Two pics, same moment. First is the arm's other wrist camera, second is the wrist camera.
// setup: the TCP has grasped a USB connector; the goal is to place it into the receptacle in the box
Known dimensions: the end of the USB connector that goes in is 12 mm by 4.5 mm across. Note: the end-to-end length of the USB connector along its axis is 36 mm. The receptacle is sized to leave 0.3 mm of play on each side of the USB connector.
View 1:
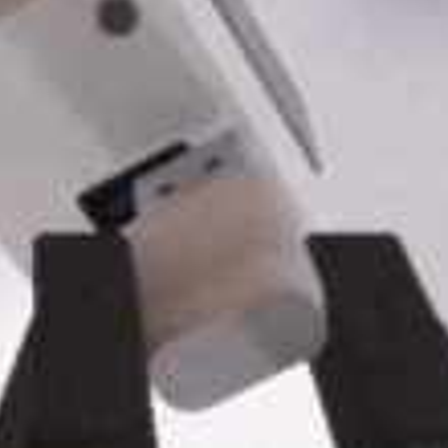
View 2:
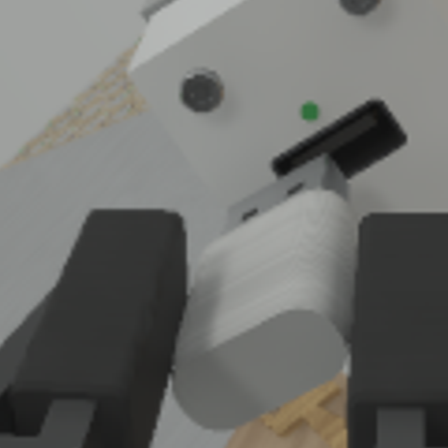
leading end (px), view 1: (193, 170)
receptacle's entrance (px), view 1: (142, 189)
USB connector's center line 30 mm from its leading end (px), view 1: (228, 318)
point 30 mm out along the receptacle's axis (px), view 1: (151, 347)
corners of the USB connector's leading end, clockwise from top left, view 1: (131, 181), (235, 125), (256, 160), (153, 215)
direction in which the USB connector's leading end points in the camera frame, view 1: [0.00, -0.45, 0.89]
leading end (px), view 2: (289, 196)
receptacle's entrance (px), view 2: (338, 152)
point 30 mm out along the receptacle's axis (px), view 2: (338, 271)
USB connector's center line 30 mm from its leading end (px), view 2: (264, 339)
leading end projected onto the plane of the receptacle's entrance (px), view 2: (290, 186)
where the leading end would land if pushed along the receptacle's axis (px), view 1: (192, 158)
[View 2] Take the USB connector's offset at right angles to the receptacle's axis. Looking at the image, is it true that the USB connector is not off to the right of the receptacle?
Yes
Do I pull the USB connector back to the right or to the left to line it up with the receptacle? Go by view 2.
right
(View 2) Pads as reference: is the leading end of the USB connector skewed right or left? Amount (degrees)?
0 degrees
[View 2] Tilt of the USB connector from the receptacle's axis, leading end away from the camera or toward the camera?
toward
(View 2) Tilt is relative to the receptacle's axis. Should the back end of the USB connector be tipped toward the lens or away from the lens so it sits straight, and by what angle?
Toward the lens, 2°
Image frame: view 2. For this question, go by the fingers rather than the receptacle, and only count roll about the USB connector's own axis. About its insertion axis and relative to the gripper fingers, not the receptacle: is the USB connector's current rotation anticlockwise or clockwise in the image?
anticlockwise
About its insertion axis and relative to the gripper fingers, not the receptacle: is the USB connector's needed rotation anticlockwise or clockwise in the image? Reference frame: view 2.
clockwise
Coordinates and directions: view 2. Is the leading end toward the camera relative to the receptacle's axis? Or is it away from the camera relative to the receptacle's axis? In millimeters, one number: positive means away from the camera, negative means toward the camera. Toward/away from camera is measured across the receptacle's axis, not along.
+4.0
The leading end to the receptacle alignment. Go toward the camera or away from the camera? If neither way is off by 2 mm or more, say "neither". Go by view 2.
toward
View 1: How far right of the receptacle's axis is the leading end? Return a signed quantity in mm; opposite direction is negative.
+5.5
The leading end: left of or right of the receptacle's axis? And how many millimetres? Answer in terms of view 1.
right, 5.5 mm
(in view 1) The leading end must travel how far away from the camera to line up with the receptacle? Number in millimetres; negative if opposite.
+3.1
